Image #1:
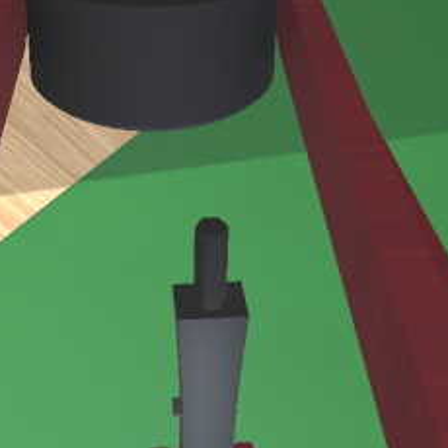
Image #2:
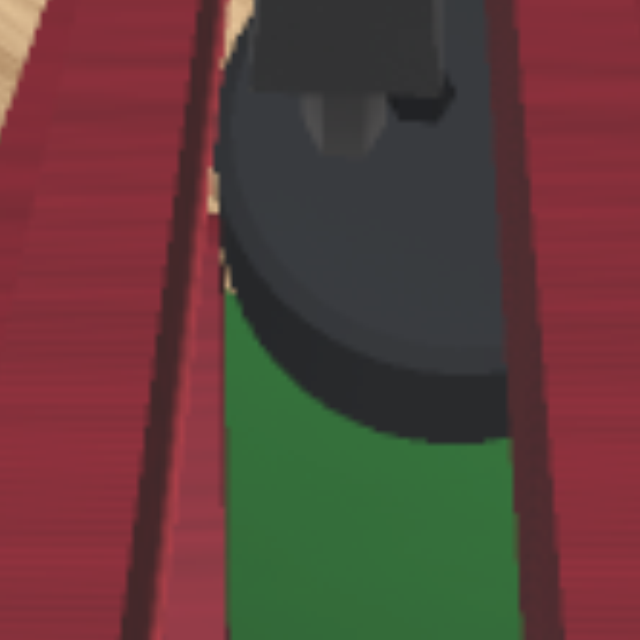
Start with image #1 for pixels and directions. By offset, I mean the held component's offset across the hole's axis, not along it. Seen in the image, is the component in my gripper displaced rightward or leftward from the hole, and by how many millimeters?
Rightward, 8 mm

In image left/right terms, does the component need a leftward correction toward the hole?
Yes

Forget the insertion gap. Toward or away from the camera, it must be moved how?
Away from the camera

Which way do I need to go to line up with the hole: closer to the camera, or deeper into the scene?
Deeper into the scene.

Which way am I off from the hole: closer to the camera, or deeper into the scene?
Closer to the camera.
